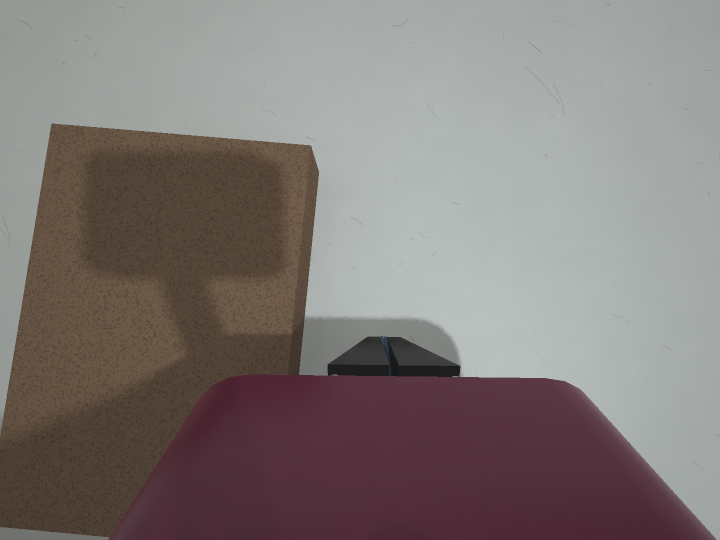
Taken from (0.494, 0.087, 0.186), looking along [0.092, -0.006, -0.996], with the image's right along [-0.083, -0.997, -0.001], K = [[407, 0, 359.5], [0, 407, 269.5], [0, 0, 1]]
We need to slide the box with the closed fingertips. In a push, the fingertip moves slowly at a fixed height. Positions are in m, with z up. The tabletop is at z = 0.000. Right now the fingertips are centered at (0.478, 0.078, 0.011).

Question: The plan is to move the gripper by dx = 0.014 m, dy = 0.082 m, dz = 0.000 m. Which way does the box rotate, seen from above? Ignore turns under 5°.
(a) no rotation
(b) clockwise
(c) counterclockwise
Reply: a

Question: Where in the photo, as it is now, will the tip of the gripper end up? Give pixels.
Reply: (188, 326)

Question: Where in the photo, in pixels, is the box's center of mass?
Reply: (174, 325)

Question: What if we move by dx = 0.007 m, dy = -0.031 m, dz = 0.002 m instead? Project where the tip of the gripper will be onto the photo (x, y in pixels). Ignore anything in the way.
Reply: (455, 320)
